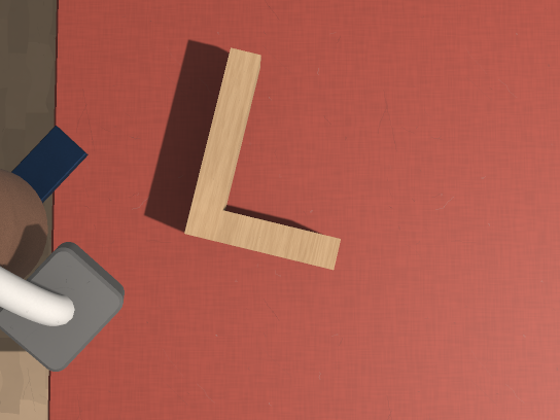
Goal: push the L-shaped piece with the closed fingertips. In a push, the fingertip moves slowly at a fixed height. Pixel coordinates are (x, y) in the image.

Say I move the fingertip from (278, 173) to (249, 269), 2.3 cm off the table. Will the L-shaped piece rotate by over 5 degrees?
Yes.
